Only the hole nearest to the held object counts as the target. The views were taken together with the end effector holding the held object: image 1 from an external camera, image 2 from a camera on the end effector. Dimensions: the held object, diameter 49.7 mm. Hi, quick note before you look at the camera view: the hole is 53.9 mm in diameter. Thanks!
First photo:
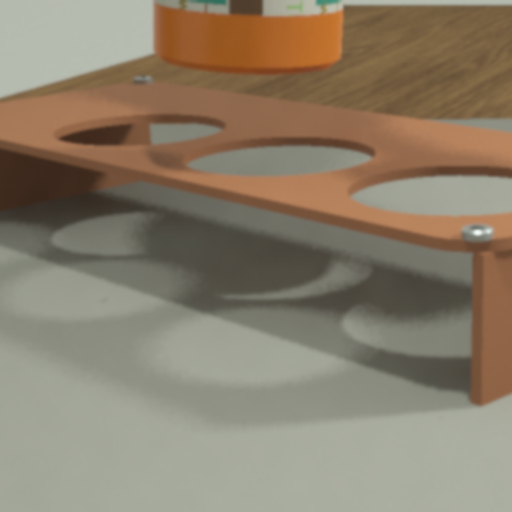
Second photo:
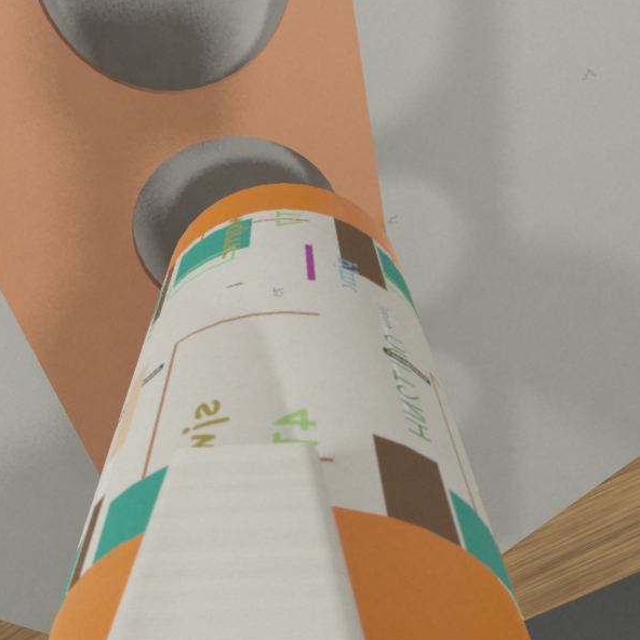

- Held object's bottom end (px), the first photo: (247, 59)
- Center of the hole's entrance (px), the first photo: (279, 155)
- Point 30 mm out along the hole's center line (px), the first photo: (274, 44)
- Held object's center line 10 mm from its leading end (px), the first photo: (247, 20)
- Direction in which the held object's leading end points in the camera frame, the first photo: [-0.04, 0.92, 0.39]
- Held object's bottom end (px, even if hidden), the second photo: (284, 286)
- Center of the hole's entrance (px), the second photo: (238, 235)
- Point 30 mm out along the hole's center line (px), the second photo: (237, 305)
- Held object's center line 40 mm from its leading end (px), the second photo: (285, 416)
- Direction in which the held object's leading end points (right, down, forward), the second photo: [0.01, -0.45, 0.89]
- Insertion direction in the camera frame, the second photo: [-0.04, -0.50, 0.86]
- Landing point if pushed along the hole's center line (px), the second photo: (277, 225)
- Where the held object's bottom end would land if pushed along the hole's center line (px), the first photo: (252, 161)

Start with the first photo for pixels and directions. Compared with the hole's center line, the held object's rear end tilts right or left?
Right

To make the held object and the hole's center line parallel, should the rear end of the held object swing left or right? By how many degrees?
Left, 4 degrees

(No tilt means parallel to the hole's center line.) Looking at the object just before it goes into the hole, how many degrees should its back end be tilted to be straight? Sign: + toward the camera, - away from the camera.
-2°

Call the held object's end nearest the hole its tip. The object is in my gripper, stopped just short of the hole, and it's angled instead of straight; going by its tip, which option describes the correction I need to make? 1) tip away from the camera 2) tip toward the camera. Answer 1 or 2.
2

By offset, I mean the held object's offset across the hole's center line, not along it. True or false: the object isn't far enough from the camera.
True

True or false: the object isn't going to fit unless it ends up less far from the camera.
False

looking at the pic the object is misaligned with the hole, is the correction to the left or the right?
to the right

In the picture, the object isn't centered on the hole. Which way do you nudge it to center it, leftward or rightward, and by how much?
Rightward, 7.6 mm
